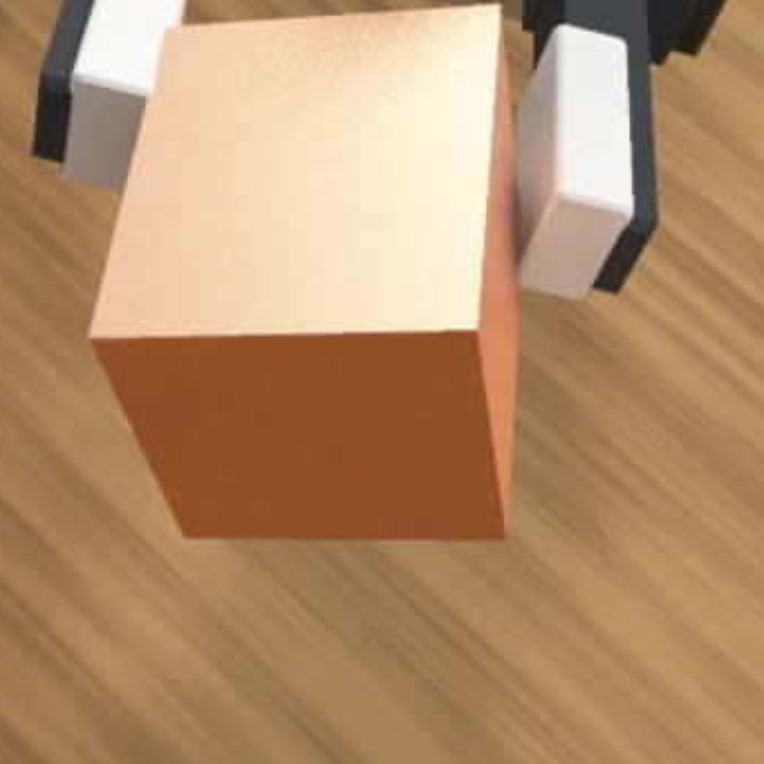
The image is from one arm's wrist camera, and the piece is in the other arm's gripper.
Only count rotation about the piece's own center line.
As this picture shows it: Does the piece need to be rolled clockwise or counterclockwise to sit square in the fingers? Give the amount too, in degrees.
Clockwise, 23°

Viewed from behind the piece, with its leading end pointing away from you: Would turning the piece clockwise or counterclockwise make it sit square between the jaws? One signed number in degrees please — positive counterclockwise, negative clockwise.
23

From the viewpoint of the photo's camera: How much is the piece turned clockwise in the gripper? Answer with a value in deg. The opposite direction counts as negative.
-23
